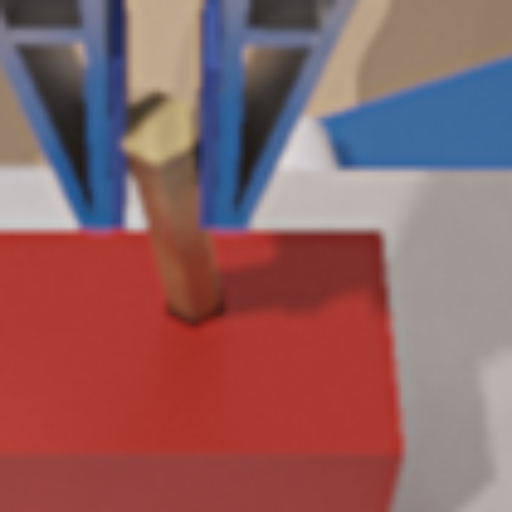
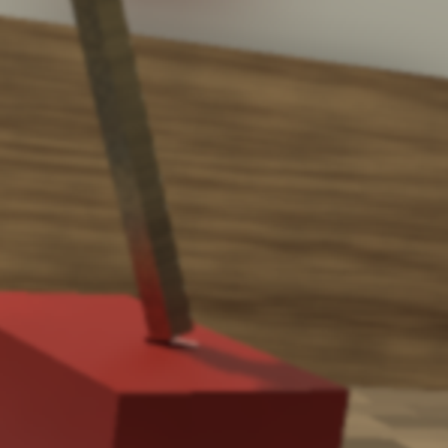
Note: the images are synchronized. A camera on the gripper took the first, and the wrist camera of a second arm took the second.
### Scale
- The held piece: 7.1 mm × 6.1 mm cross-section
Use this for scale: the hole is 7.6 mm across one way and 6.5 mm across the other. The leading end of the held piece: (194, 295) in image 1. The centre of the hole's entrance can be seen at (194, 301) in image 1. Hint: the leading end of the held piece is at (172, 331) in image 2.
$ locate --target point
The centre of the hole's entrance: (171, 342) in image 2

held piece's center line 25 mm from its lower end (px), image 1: (182, 242)
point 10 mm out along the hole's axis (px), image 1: (195, 256)
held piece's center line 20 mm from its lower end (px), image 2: (139, 187)
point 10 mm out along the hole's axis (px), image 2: (181, 269)
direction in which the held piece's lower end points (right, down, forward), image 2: [0.20, 0.92, 0.35]
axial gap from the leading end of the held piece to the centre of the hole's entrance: 1.6 mm
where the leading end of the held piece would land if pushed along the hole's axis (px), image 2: (170, 342)
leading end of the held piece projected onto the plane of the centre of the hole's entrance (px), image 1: (194, 302)
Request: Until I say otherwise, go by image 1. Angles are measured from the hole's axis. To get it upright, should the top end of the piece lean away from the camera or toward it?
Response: away
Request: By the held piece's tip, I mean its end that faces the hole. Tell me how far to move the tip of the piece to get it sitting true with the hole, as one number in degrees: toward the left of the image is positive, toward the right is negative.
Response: 3°
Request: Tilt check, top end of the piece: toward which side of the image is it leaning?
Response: Left
